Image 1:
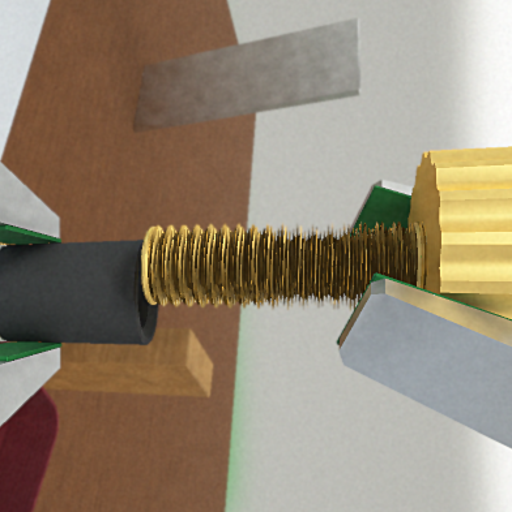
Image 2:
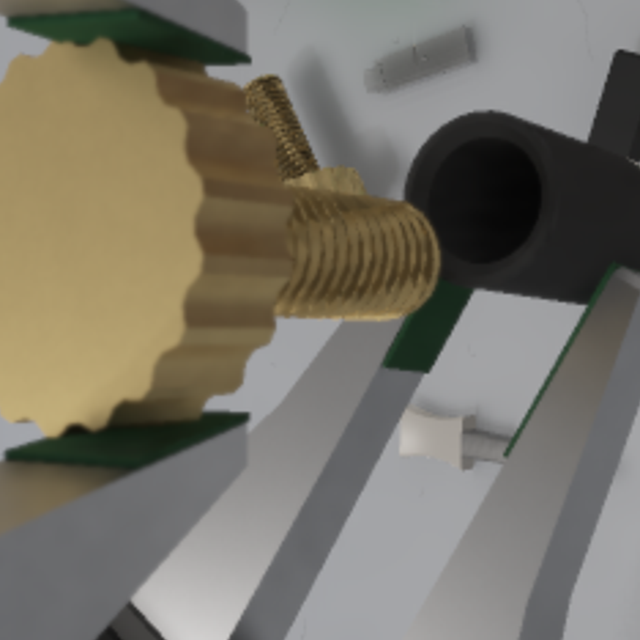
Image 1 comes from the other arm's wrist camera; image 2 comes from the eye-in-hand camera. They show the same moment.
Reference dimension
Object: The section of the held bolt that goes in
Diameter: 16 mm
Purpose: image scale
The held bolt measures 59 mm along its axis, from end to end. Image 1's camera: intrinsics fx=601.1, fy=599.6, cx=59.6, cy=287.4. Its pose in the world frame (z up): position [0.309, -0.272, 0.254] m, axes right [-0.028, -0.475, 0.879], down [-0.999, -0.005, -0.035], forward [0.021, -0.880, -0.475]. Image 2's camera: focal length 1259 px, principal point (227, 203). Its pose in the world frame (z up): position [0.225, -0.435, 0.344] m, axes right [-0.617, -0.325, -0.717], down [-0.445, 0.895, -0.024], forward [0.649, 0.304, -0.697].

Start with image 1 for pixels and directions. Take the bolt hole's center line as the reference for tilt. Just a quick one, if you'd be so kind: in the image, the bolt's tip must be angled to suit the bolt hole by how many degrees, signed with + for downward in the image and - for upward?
+2°
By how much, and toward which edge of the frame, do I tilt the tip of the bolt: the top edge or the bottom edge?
2° toward the bottom edge
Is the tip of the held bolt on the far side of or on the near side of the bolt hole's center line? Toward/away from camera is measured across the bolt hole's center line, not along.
near side
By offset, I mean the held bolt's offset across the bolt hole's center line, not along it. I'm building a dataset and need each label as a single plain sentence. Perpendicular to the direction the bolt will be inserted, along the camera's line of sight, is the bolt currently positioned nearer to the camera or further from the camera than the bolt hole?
It is positioned nearer to the camera.
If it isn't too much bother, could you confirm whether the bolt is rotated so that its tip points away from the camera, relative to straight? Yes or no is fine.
Yes
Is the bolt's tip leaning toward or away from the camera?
It's leaning away from the camera.
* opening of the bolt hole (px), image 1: (148, 292)
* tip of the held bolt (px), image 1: (150, 265)
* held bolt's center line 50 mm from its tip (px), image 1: (448, 268)
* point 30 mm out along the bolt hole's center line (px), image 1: (296, 291)
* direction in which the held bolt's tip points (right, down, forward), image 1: [-0.92, -0.02, 0.40]
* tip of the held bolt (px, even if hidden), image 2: (391, 259)
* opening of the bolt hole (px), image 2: (476, 198)
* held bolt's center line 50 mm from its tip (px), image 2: (120, 238)
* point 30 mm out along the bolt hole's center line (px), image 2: (340, 163)
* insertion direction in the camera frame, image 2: [0.65, 0.13, 0.75]
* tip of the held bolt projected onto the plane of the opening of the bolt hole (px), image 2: (404, 262)
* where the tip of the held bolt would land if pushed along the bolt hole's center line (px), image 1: (134, 266)
